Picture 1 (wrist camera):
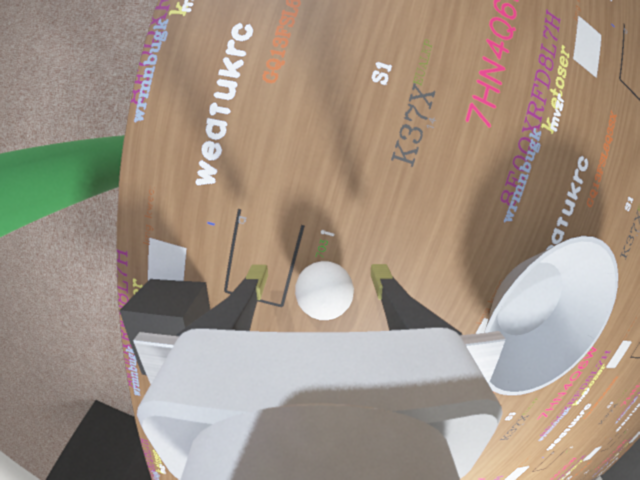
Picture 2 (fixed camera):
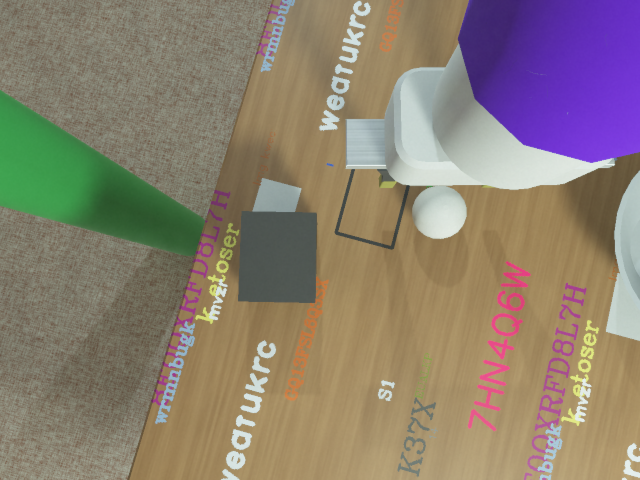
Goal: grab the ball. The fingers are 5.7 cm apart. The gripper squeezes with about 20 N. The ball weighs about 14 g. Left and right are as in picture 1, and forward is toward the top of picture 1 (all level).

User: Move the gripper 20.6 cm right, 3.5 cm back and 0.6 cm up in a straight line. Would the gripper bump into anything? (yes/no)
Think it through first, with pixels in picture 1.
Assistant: Path of the gripper's tip: (319, 270) to (583, 305)
Height above the table: 2.7 cm to 3.4 cm
After 2.4 cm, a finger hits the ball at (309, 283).
Answer: yes
